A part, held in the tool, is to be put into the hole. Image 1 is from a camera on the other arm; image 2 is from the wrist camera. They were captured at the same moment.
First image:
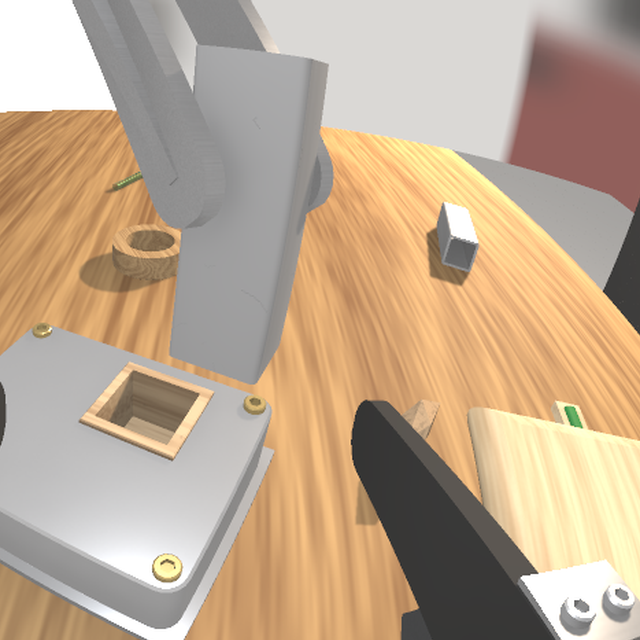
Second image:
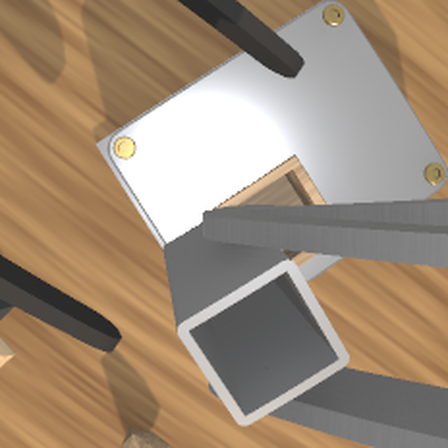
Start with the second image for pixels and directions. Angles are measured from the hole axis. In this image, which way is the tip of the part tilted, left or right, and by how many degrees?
Left, 4 degrees
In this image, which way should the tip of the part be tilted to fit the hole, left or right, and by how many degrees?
Right, 4 degrees
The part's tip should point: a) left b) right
b
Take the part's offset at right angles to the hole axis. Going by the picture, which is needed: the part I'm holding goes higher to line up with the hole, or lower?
higher
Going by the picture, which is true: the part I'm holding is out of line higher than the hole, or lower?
lower
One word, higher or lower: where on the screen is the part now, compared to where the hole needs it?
lower
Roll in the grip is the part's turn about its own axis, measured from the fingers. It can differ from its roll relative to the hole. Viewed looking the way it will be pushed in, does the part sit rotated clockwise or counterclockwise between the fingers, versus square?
counterclockwise
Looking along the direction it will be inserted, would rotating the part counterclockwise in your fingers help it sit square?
No
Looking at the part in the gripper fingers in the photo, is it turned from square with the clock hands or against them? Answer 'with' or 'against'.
against
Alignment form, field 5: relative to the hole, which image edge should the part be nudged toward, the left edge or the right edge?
Right edge
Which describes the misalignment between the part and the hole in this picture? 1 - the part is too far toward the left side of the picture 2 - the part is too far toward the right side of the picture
1
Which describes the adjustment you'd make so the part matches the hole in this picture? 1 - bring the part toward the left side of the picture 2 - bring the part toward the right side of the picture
2
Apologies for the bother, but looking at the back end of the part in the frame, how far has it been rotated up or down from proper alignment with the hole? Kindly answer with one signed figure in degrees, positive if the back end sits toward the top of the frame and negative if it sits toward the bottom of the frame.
-5°
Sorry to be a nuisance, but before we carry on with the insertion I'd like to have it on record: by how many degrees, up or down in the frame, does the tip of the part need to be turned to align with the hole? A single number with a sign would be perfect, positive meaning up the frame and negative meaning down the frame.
-5°
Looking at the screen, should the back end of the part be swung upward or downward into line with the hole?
upward
